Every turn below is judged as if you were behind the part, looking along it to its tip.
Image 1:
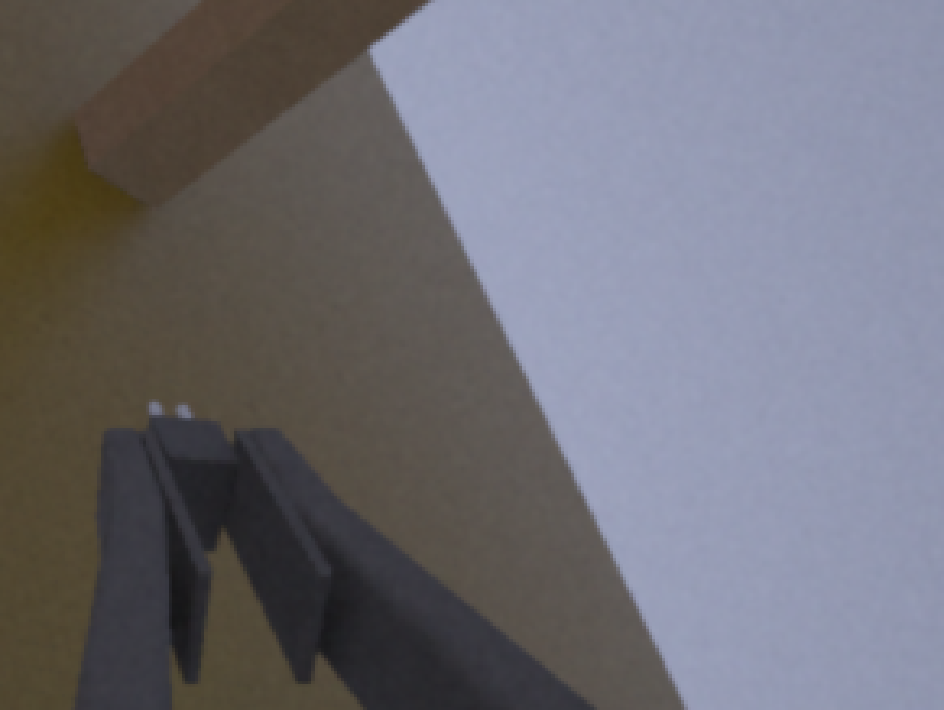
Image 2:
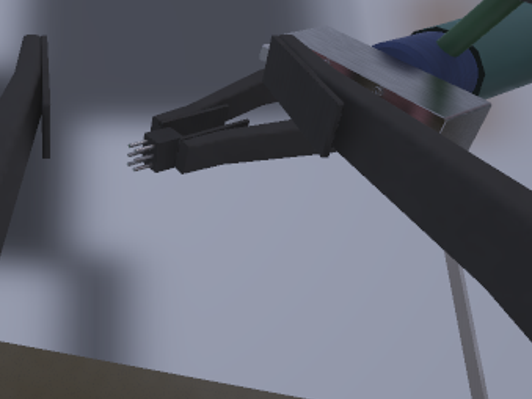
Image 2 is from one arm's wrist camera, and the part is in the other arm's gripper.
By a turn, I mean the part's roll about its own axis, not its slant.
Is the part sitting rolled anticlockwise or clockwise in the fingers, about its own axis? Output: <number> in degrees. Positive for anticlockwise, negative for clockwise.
-7
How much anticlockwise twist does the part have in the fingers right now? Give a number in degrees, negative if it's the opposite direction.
-7
